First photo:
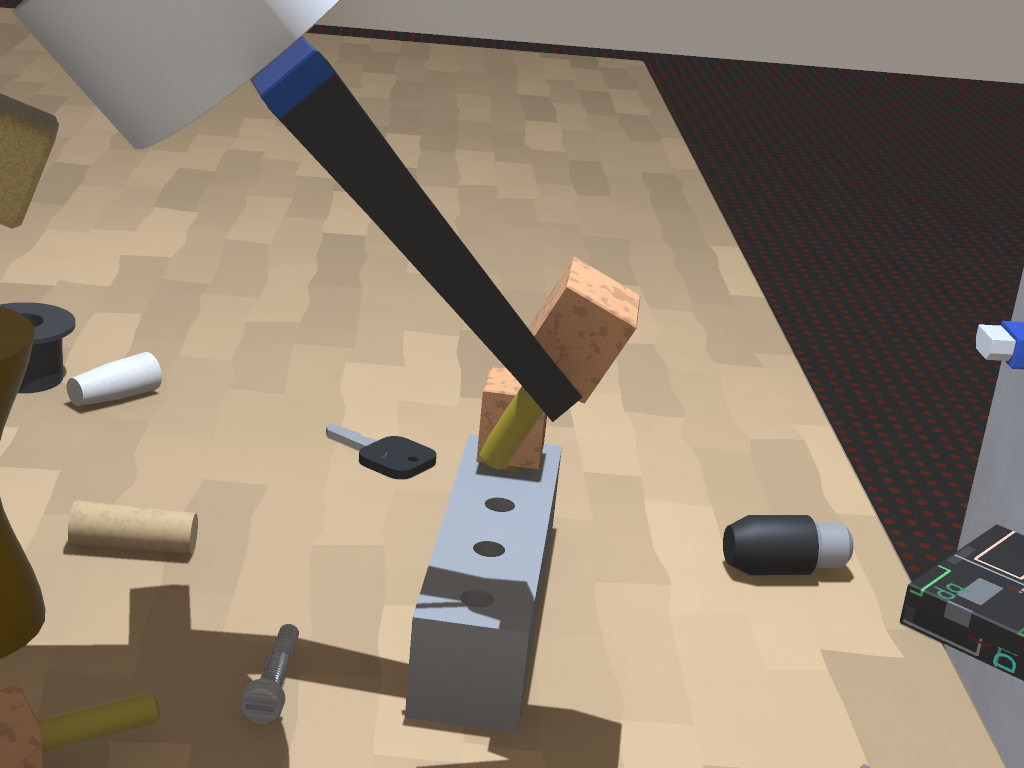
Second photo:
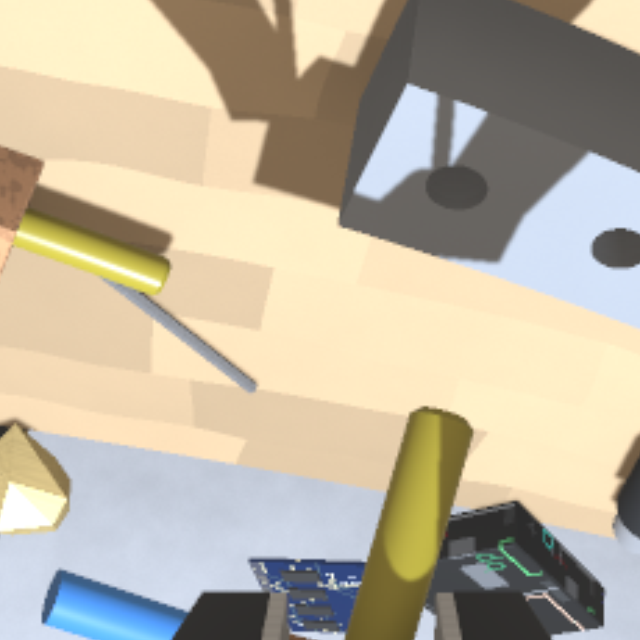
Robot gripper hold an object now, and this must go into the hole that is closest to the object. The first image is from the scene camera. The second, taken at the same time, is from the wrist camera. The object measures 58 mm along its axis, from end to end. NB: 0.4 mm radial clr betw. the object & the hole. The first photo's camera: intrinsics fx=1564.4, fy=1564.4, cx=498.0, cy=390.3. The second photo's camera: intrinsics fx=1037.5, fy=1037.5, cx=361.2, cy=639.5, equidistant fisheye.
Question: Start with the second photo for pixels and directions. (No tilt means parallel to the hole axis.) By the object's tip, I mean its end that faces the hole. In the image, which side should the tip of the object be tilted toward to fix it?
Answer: Left
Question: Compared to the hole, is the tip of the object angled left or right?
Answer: Right.
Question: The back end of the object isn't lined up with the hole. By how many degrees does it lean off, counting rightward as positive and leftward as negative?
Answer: -11.0°
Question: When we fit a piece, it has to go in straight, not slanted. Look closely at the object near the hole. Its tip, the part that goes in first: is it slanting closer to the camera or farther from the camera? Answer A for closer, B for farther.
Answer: A
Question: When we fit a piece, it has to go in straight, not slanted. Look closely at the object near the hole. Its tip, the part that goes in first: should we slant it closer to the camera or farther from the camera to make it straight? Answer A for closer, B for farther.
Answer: B
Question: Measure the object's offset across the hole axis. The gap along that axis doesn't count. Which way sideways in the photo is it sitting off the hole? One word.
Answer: right
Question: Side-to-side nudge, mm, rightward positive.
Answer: -1 mm
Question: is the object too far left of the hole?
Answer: no
